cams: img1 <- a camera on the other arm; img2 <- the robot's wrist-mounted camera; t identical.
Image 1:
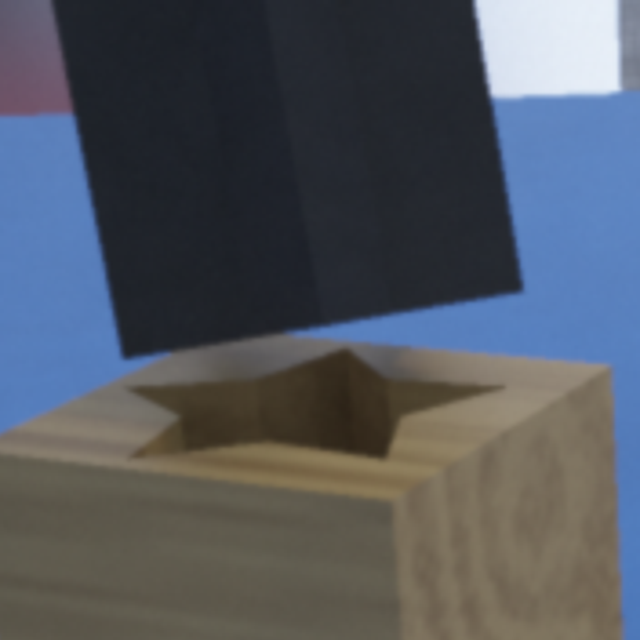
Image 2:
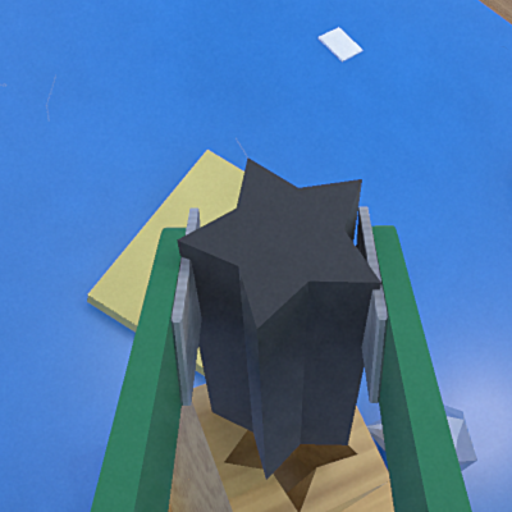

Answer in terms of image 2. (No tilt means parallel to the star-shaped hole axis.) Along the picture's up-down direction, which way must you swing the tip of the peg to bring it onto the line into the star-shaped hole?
Upward
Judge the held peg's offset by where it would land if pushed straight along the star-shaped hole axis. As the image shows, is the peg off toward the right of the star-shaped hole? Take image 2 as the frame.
No
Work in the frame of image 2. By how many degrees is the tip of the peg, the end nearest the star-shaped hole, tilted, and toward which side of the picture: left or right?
15° to the right
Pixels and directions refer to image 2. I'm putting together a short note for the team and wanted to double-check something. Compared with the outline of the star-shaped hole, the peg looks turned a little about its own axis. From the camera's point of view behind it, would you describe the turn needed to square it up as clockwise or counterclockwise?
Counterclockwise
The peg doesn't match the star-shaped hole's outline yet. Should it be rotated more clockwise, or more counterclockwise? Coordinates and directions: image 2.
It should be rotated more counterclockwise.
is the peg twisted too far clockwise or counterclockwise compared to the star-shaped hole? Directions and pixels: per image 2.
clockwise
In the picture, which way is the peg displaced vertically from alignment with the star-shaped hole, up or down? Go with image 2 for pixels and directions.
Up
